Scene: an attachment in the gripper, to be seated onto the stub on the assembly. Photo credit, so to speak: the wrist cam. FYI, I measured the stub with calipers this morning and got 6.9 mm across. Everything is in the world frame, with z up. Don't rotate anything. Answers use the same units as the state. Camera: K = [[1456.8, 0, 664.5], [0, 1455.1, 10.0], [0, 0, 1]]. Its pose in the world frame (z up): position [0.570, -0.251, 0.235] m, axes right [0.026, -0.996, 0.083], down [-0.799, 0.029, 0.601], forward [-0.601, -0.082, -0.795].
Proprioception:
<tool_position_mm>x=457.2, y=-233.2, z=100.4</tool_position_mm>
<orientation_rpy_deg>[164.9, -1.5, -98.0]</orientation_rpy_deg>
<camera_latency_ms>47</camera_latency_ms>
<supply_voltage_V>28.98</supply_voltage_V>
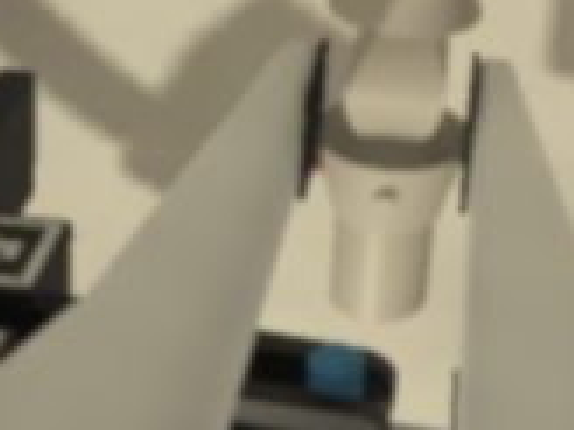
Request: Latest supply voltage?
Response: 28.98 V

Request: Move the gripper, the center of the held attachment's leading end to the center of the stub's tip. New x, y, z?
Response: x=450.2, y=-227.7, z=103.3
